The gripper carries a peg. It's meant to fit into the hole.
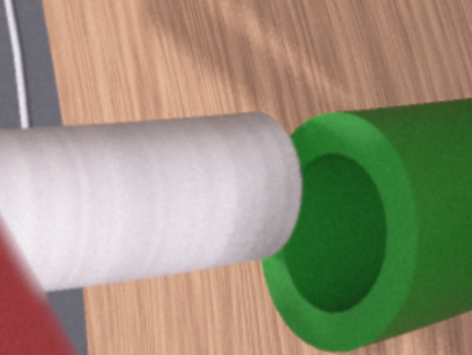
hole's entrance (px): (331, 233)
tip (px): (266, 184)
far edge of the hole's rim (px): (281, 239)
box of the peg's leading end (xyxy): [234, 126, 302, 241]
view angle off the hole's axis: 45°
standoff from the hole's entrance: 2 mm
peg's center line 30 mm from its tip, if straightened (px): (68, 203)
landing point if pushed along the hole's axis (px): (279, 182)
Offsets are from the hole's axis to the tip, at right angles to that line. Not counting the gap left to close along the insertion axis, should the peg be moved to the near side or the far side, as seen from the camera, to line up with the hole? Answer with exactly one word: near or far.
near
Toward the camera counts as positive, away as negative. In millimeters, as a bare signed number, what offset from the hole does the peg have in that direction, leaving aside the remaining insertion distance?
-9
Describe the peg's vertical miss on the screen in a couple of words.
Too far up
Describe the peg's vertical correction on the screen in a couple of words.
Move it down
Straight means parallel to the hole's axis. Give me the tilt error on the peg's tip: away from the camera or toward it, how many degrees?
Toward the camera, 2°
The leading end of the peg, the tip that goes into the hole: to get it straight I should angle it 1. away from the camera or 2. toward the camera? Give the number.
1
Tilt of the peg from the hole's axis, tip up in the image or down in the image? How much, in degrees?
up, 1°
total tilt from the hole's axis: 2°
